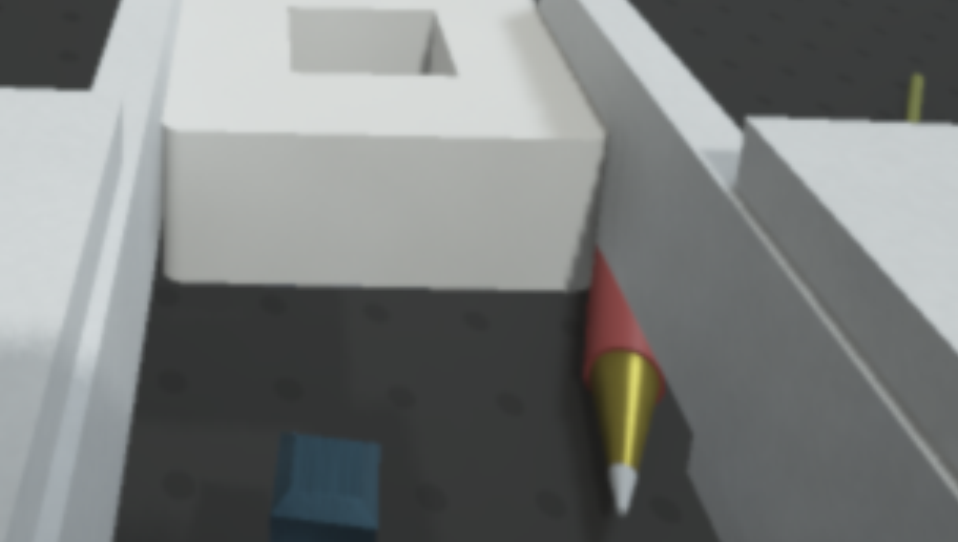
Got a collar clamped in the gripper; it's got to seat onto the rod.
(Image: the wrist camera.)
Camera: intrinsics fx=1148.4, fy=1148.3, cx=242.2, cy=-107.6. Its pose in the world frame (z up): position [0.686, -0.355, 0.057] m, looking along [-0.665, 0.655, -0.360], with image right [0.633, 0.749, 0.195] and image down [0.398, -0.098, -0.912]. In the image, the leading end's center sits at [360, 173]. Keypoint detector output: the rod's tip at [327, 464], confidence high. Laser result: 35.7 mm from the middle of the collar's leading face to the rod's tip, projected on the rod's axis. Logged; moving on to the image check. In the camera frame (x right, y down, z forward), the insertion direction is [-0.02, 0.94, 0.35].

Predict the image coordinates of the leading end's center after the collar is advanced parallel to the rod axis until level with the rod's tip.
[343, 431]

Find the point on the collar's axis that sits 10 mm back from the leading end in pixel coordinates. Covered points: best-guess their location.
[364, 89]

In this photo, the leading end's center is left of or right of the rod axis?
right

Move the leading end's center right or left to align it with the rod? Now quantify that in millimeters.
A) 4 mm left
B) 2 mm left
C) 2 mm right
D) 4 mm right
B

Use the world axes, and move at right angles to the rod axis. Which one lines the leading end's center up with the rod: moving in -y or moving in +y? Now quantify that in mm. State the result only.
5 mm -y

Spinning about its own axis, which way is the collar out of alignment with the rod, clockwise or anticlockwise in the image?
It's out anticlockwise.

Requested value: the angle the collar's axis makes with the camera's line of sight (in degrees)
59

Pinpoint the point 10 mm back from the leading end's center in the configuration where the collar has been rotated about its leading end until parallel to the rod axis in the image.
[365, 91]

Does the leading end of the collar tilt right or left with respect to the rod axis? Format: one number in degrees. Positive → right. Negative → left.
1

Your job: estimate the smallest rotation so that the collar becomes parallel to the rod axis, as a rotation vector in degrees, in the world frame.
[2, 2, 0]

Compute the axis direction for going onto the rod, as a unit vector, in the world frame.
[0.13, 0.12, -0.98]

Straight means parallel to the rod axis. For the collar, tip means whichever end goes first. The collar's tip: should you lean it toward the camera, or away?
away

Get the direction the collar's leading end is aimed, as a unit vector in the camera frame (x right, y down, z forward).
[-0.02, 0.95, 0.30]

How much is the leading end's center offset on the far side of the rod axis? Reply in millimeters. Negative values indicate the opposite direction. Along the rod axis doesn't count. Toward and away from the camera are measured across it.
5

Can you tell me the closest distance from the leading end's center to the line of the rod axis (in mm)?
5
